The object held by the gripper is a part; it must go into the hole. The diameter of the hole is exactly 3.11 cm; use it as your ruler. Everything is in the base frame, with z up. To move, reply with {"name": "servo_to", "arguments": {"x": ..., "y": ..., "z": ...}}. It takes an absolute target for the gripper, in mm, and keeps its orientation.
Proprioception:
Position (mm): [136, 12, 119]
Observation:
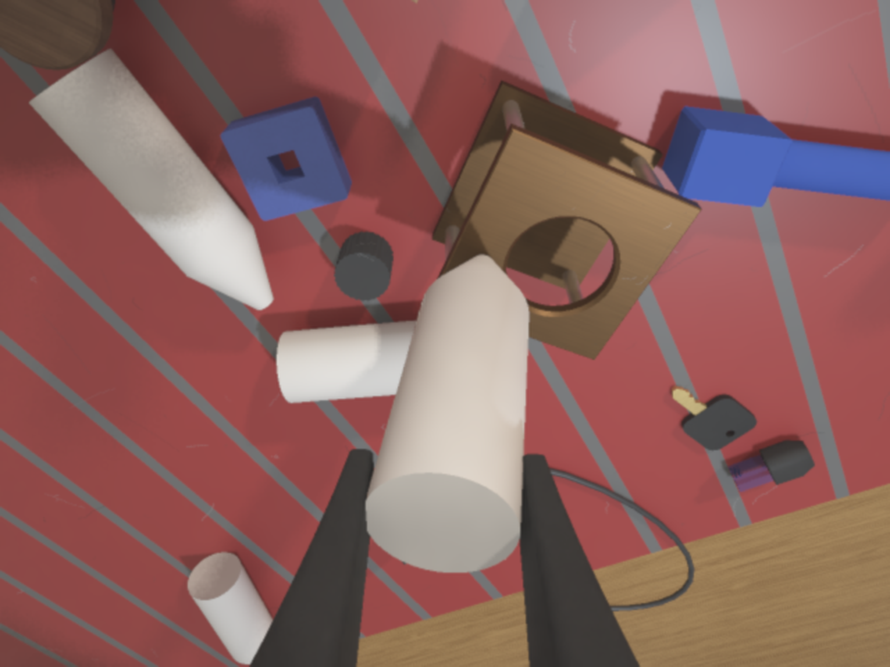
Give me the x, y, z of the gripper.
[136, 12, 119]
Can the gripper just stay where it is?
{"name": "servo_to", "arguments": {"x": 136, "y": 12, "z": 119}}
